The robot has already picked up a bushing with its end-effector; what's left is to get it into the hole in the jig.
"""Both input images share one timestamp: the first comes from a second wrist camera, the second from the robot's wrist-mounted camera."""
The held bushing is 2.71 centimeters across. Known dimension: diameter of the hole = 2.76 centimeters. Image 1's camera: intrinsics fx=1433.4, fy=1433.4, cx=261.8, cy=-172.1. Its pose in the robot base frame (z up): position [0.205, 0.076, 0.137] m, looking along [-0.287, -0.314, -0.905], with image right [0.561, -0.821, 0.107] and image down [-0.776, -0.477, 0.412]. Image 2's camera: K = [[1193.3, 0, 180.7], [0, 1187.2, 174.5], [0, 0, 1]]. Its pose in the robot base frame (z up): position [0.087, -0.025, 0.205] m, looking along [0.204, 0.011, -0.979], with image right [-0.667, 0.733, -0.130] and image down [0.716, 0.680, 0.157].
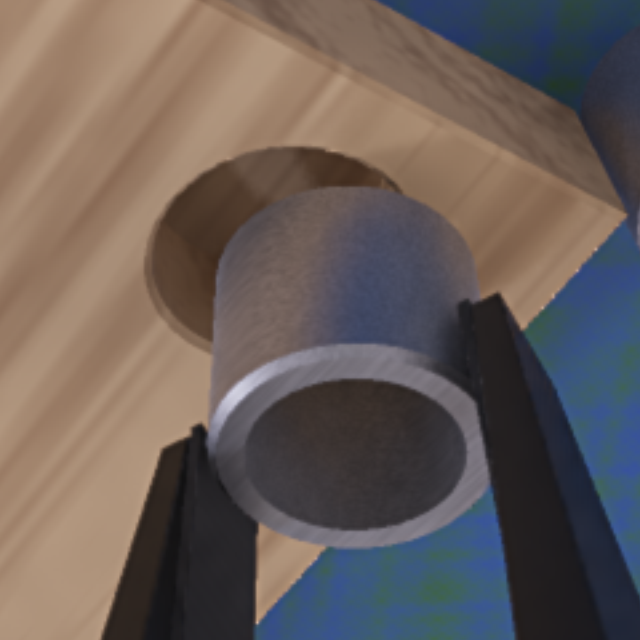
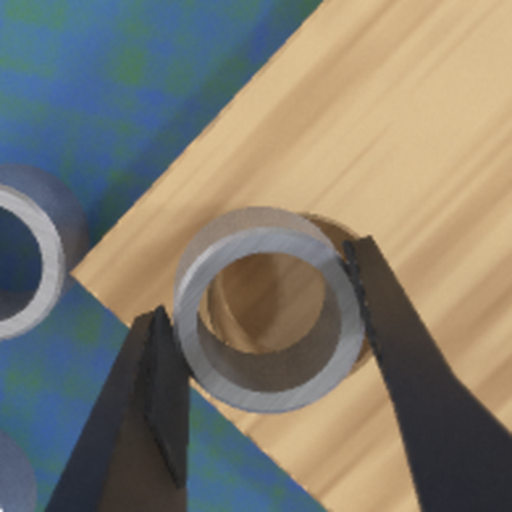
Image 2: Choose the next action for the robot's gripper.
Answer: Tilt the bushing's rear end 7 degrees to the left and 4 degrees further from the camera, pivoting on its leading end. Move the bushing 6 mm to the right and 1 mm further from the camera. Then slide it straight in.
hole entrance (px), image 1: (283, 259)
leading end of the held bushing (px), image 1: (346, 285)
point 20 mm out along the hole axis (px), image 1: (309, 407)
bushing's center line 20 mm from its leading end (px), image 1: (354, 449)
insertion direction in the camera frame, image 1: [-0.11, -0.41, 0.91]
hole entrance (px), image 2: (298, 302)
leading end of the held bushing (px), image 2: (259, 290)
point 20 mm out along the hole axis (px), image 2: (293, 338)
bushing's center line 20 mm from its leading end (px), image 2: (268, 321)
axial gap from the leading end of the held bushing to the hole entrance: 3 mm
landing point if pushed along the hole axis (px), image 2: (261, 286)
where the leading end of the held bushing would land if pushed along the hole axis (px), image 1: (342, 266)
